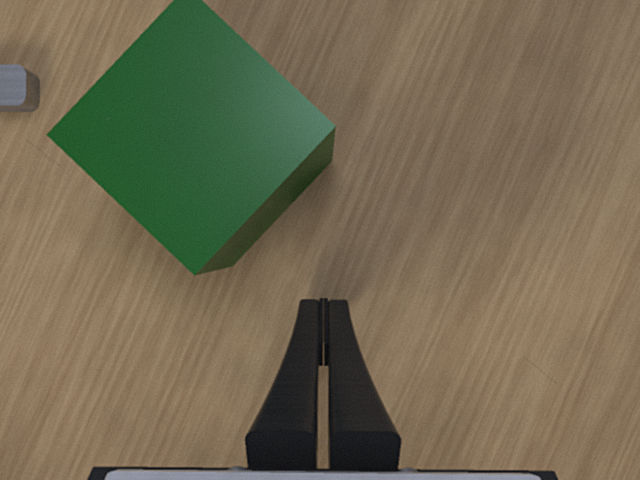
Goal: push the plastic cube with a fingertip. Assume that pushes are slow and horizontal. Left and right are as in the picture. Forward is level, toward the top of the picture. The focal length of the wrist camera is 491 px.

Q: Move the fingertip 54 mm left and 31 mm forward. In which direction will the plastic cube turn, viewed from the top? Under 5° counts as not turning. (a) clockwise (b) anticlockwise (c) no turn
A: a

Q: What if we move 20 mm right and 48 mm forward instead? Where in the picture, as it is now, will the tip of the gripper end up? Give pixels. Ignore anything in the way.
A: (383, 168)

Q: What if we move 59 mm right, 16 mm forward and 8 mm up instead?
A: (506, 263)
